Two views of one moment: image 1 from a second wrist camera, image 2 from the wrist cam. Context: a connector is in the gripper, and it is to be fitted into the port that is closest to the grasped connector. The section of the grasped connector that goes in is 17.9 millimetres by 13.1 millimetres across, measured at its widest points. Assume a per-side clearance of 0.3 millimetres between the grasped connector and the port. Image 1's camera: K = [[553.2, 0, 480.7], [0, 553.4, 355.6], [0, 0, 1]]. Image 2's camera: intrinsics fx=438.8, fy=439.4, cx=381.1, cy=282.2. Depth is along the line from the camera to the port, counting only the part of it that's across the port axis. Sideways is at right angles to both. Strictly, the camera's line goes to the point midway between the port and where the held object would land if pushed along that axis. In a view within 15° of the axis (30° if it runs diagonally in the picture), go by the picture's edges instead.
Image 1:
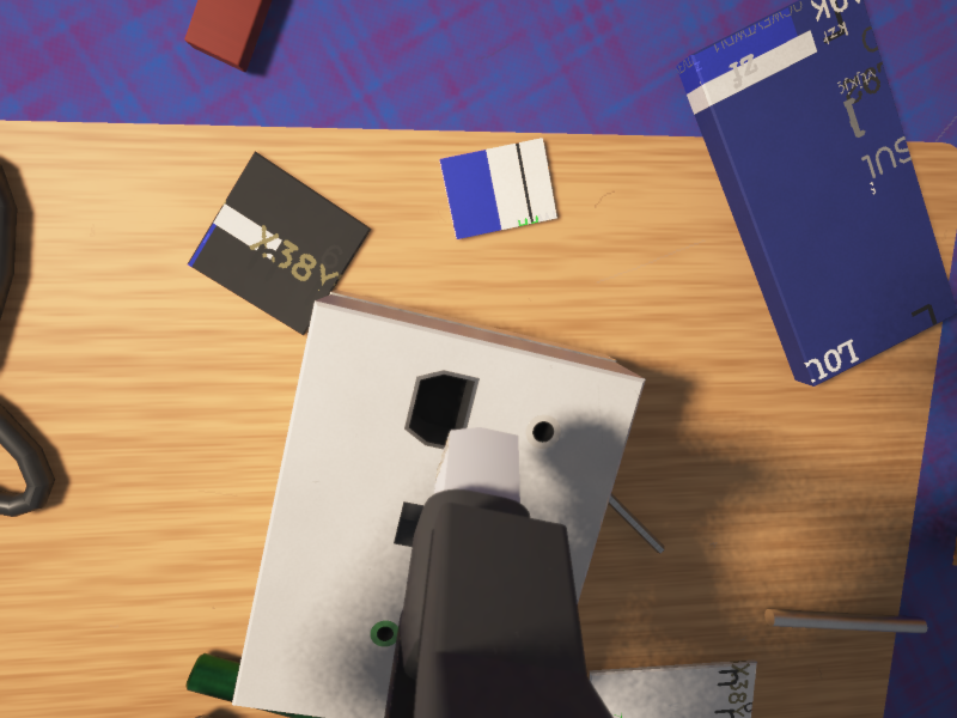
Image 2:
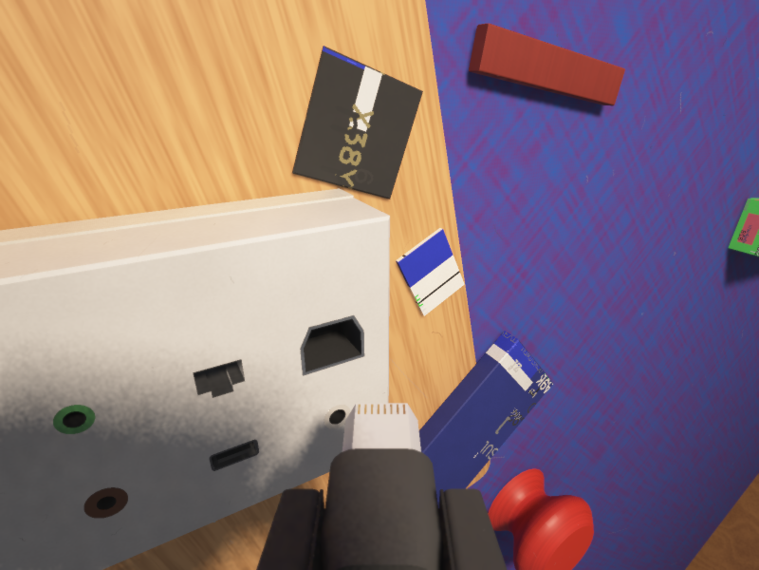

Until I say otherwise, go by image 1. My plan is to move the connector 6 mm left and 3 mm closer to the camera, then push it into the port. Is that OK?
Not yet. Tilt the connector's back end 11° right and 27° closer to the camera, pivoting on its leading end. Then make that move, and slide it straight in.
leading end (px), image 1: x=474, y=456
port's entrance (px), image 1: x=440, y=409
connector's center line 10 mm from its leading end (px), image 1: x=472, y=496
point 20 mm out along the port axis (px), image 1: x=442, y=434
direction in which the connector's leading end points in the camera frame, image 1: [0.03, -0.62, 0.78]
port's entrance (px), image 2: x=333, y=343
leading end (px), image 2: x=381, y=423
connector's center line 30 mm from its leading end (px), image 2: x=381, y=538
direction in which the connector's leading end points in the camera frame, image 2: [0.00, -0.42, 0.91]
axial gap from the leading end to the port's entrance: 30 mm
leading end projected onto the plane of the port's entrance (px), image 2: x=333, y=362
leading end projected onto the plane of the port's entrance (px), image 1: x=464, y=415
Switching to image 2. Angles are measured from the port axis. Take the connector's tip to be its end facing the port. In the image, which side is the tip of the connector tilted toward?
Right
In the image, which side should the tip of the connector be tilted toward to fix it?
Left
